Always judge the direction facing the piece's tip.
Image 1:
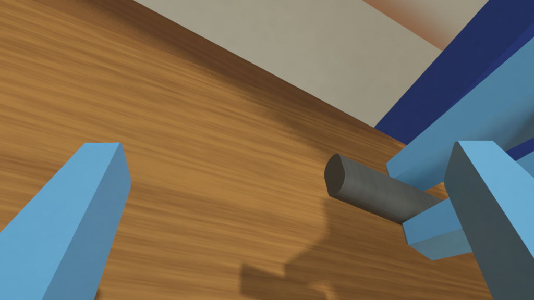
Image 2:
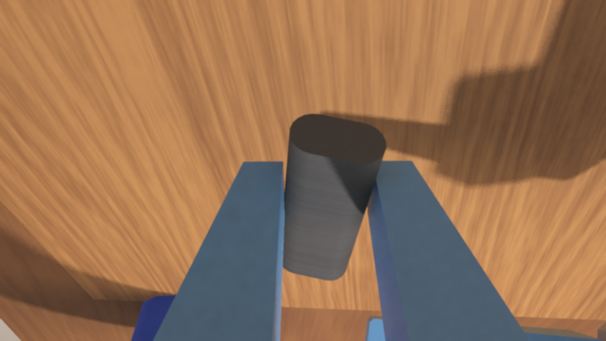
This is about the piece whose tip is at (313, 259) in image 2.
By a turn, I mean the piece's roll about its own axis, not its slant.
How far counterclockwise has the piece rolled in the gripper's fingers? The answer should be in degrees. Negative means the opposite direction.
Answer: 11
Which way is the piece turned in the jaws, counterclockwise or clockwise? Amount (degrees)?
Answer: counterclockwise, 11 deg
